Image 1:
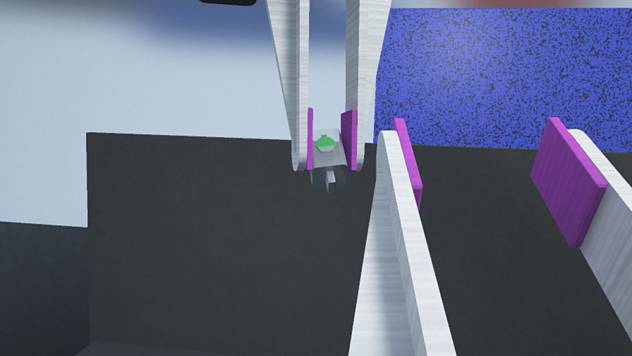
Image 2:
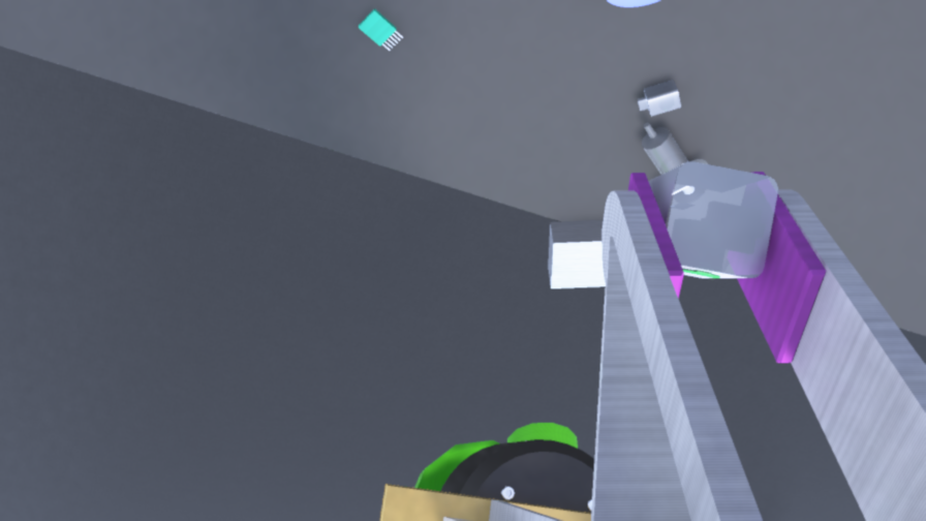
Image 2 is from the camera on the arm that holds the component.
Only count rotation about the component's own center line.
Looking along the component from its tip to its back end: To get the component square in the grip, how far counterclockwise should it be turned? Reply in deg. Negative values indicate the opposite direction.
-11
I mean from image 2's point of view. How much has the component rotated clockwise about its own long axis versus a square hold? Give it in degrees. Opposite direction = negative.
11
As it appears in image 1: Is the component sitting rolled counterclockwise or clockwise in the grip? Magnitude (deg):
11° counterclockwise
